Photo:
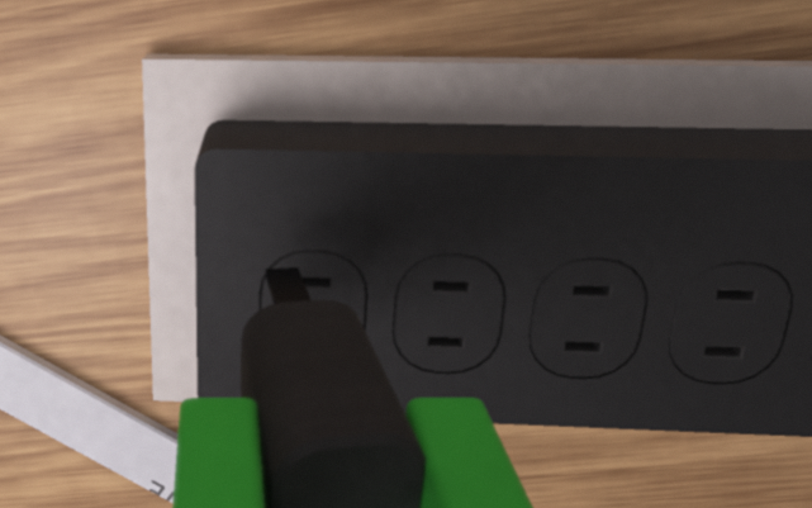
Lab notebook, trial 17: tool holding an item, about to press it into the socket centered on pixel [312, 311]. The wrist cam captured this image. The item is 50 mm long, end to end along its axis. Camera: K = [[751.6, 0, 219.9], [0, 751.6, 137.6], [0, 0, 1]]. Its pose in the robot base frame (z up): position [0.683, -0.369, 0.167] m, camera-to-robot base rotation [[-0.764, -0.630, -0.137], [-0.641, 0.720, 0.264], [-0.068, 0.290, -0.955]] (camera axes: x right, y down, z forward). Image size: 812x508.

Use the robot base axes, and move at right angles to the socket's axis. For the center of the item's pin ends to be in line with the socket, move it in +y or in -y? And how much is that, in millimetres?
+y, 1.2 mm

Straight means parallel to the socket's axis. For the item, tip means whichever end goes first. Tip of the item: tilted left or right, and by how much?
Left by 10°

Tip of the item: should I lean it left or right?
Right.

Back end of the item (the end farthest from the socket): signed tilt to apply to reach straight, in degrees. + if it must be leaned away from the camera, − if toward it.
-5°

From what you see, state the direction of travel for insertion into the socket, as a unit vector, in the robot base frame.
[0.00, 0.00, -1.00]

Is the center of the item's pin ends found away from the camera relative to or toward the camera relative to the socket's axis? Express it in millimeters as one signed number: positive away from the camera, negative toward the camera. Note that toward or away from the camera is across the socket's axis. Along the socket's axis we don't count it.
-7.9

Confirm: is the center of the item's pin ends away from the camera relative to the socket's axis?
No

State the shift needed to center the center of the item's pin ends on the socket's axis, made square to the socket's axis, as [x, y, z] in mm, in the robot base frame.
[-10.0, 1.2, 0.0]

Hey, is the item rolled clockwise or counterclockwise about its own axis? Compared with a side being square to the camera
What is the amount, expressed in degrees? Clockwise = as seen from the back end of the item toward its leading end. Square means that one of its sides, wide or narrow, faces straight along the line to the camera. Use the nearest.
Clockwise, 17°
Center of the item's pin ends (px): (280, 299)
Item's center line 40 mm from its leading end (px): (330, 453)
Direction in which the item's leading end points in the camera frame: [-0.11, -0.35, 0.93]
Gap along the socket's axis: 8.8 mm
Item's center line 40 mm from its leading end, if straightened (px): (282, 438)
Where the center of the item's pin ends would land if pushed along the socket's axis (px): (279, 277)
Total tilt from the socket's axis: 11°
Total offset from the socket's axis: 10.1 mm
